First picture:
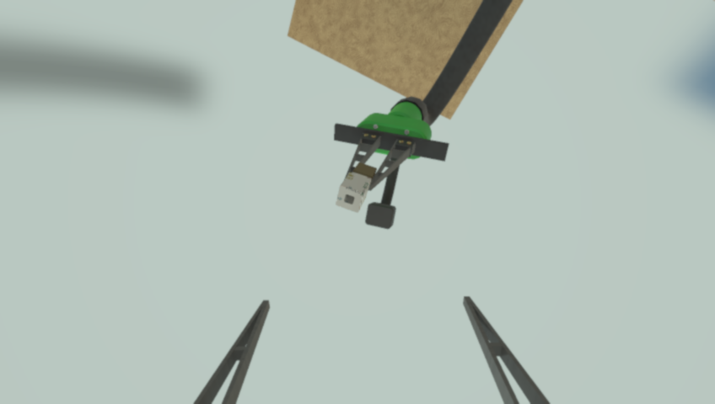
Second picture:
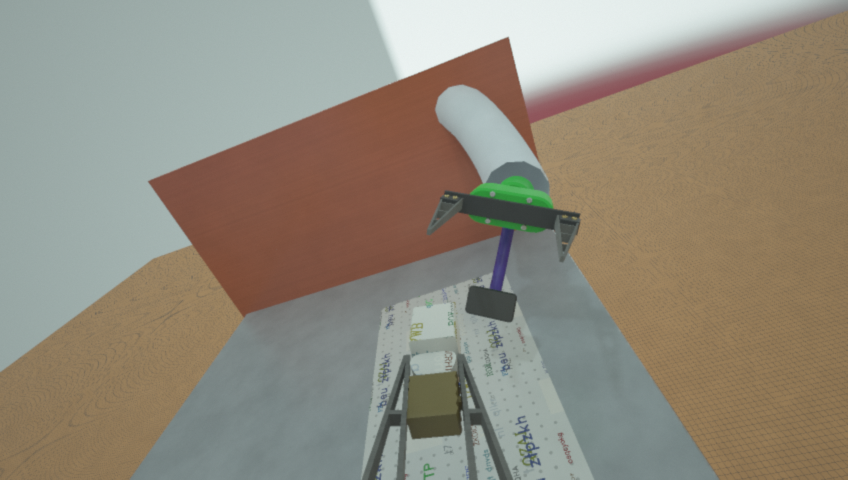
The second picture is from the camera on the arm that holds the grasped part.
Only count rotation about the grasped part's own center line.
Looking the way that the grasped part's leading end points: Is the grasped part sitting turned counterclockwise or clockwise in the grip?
counterclockwise

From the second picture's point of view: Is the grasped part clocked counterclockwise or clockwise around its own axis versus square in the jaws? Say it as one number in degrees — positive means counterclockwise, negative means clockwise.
9
